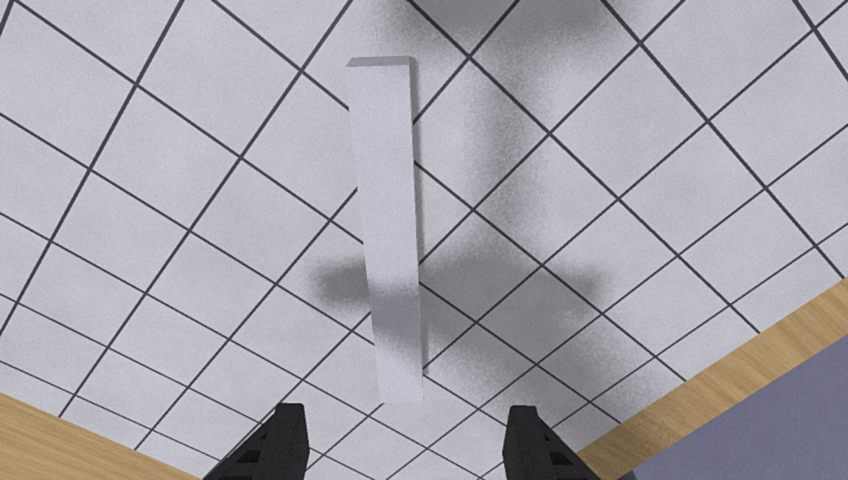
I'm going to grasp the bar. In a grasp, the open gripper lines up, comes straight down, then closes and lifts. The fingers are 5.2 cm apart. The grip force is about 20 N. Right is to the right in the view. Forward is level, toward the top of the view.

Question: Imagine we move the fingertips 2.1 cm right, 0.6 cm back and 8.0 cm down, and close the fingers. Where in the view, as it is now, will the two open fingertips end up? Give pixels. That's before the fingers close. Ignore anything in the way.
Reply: (398, 275) and (522, 277)

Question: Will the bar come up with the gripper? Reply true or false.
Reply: false

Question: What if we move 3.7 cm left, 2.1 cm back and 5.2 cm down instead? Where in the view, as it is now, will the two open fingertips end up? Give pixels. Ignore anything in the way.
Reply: (243, 351) and (380, 353)

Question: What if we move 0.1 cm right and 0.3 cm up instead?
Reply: (309, 436) and (510, 438)

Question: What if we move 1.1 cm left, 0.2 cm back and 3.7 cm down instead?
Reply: (298, 339) and (453, 341)

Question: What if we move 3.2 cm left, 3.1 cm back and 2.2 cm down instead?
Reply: (237, 436) and (393, 437)

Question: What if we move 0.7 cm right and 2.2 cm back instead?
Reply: (341, 478) and (522, 479)

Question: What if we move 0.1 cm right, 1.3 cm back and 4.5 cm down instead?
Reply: (340, 345) and (484, 347)
